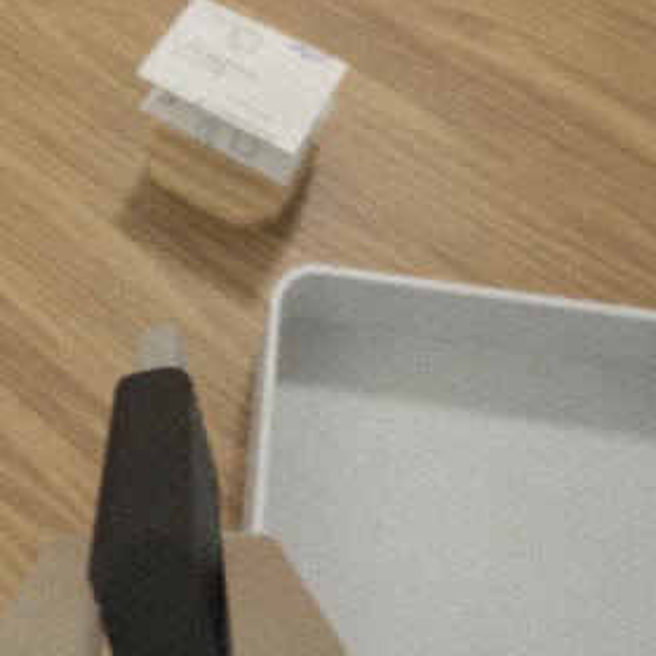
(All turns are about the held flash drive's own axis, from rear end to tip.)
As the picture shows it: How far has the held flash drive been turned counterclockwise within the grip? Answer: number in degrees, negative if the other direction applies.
+14
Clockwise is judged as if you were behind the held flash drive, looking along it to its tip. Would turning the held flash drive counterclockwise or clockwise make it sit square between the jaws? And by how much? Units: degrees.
14° clockwise
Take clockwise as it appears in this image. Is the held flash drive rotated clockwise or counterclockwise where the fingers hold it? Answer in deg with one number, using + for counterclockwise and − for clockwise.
+14
